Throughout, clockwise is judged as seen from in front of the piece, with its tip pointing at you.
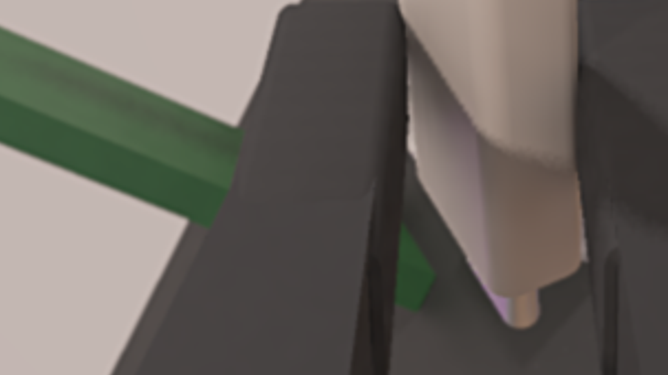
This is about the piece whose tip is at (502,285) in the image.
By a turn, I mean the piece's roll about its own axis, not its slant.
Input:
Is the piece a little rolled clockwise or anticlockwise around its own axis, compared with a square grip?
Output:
Clockwise
